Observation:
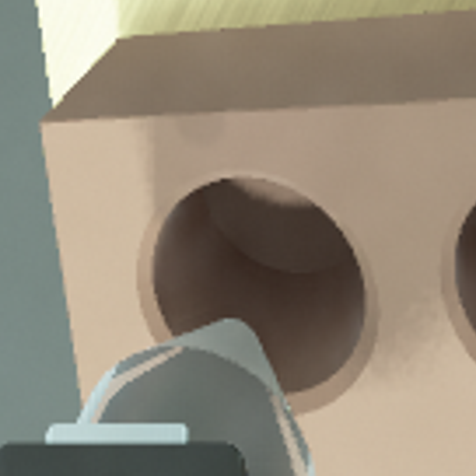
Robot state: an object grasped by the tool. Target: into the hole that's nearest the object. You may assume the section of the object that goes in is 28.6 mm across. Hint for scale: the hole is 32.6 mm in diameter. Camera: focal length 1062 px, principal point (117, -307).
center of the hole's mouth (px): (253, 292)
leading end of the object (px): (234, 344)
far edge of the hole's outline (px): (223, 391)
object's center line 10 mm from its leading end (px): (220, 388)
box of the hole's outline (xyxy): [148, 183, 364, 402]
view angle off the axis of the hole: 30 degrees
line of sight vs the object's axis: 32 degrees
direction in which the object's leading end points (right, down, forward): [0.29, 0.01, 0.96]
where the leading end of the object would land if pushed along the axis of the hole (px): (247, 300)
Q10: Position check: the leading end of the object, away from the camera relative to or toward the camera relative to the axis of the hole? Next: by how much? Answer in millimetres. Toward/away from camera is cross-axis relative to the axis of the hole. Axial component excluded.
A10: 2 mm away
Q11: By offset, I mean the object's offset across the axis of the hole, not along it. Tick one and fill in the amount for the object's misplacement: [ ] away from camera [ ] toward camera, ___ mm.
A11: Away from camera, 2 mm
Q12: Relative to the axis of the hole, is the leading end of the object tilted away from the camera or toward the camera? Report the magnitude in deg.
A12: 0 degrees
